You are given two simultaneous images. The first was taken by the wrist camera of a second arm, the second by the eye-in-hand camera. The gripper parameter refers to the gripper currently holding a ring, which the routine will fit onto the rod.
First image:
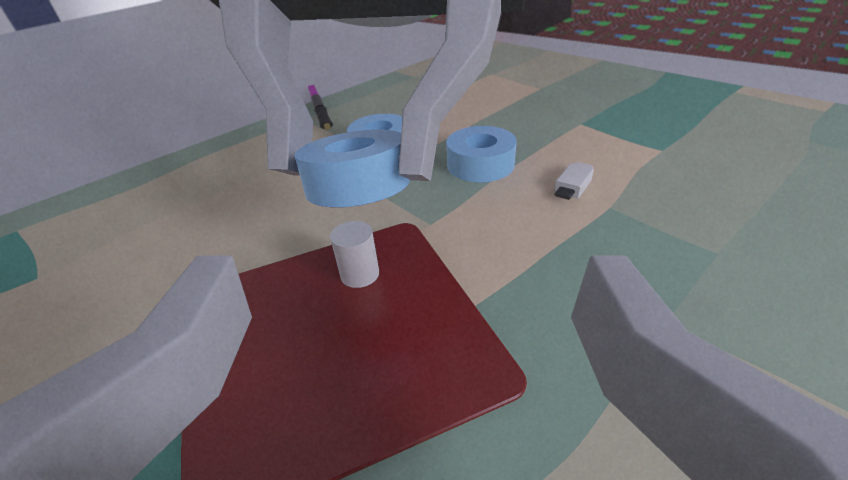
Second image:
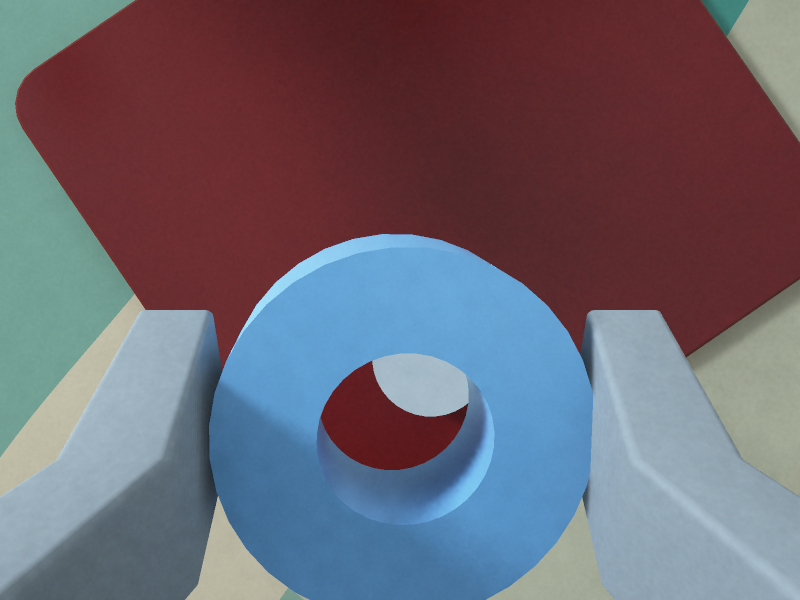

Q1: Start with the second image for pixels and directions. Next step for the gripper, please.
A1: Swing the ring's back end 5° left and 10° up in the image, pivoting on its leading end. Move the ring 5 mm right and 4 mm up in the image. Then push it straight on.
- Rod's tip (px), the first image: (351, 233)
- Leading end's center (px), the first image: (358, 185)
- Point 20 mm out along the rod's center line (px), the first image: (341, 190)
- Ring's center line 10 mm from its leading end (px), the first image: (353, 159)
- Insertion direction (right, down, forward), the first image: [0.08, 0.76, 0.64]
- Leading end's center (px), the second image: (393, 397)
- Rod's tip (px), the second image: (430, 357)
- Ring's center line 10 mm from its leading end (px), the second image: (401, 423)
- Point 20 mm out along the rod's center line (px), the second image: (437, 366)
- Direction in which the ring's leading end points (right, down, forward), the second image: [-0.09, -0.16, 0.98]
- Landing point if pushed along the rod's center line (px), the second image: (394, 383)
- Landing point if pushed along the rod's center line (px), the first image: (366, 228)
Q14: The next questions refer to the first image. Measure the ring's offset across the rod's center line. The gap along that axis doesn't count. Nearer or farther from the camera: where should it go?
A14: nearer
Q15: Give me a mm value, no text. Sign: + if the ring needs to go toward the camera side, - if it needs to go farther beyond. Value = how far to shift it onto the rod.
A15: 1
